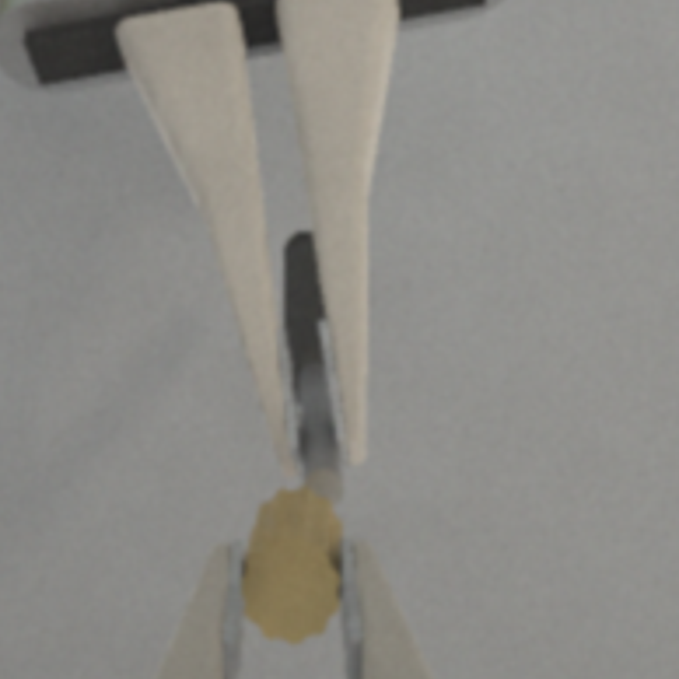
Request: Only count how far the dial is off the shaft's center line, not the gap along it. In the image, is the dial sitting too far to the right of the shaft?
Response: No
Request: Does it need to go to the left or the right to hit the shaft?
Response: right
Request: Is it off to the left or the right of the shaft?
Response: left
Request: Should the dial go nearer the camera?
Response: Yes
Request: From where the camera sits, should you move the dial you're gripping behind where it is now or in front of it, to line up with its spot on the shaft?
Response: In front
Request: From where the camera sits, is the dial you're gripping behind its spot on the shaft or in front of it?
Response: Behind
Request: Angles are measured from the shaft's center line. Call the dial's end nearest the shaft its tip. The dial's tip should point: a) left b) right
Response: a
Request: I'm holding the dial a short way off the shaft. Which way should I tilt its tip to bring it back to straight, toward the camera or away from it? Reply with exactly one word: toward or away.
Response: toward
